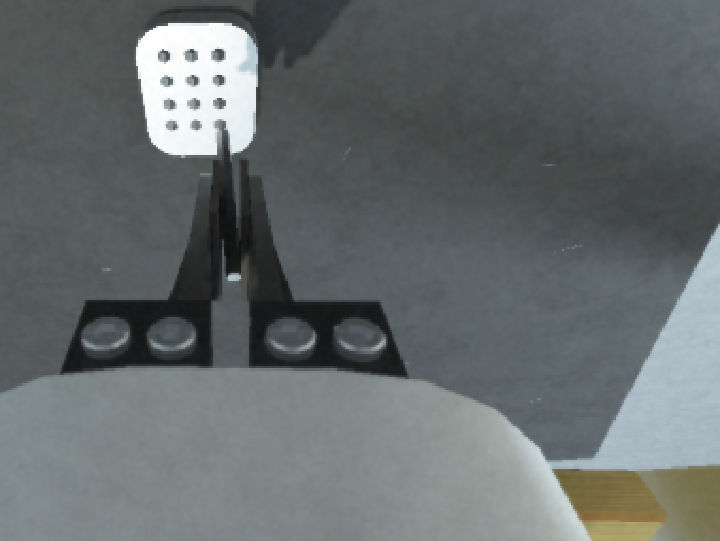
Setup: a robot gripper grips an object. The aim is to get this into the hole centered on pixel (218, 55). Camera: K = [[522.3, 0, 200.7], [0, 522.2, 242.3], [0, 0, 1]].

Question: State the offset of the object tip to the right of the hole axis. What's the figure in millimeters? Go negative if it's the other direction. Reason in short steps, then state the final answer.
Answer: Tip at (222, 132), hole at (218, 55)
Gap along the axis ≈ 22.3 mm
Pushed straight in, it lands at (223, 82)
Its miss has a component of 5.4 px right
Scale that way ≈ 3.48 px/mm
Offset = 5.4 / 3.48 = 1.6 mm
Answer: 1.6
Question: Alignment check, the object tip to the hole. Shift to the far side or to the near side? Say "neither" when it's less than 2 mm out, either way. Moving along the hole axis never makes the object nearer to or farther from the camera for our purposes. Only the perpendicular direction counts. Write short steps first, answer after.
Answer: Tip at (222, 132), hole at (218, 55)
Gap along the axis ≈ 22.3 mm
Pushed straight in, it lands at (223, 82)
Its miss has a component of 26.9 px to the far side
Scale that way ≈ 3.03 px/mm
Offset = 26.9 / 3.03 = 8.9 mm
Answer: Near side
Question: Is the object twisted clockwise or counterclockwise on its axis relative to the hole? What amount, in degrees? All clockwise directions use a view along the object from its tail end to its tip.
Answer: Can't tell exactly from this view: probably between 4° counterclockwise and 46° counterclockwise. A closer look or another angle would help.
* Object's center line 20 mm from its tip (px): (227, 186)
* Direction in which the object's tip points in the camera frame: [-0.03, -0.79, 0.61]
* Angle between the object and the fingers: 20°
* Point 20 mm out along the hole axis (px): (217, 99)
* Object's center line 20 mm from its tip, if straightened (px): (222, 186)
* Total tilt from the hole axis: 3°
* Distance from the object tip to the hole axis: 9.0 mm
